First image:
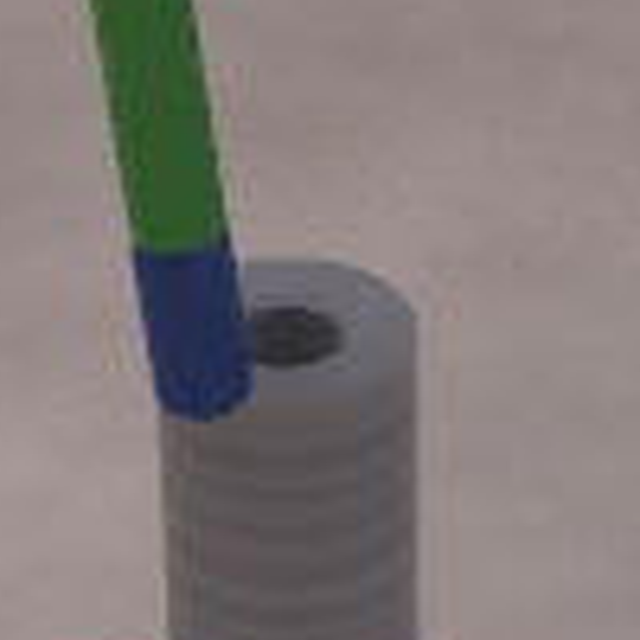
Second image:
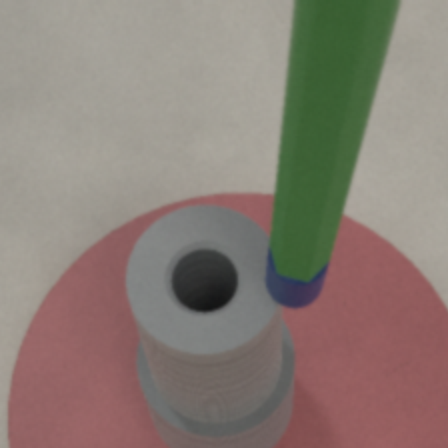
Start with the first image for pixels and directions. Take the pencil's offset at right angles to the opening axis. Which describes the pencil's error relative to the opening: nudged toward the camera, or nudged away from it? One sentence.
It's nudged toward the camera.

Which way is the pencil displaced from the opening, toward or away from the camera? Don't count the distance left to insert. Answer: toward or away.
toward

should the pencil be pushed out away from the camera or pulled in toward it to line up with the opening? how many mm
pushed out away from the camera, 9.6 mm

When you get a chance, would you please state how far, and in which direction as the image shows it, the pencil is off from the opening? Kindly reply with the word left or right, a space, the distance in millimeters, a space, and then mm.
left 6.0 mm

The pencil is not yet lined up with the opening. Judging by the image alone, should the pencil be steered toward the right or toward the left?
Toward the right

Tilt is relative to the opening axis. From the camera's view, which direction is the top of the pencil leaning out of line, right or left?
Left
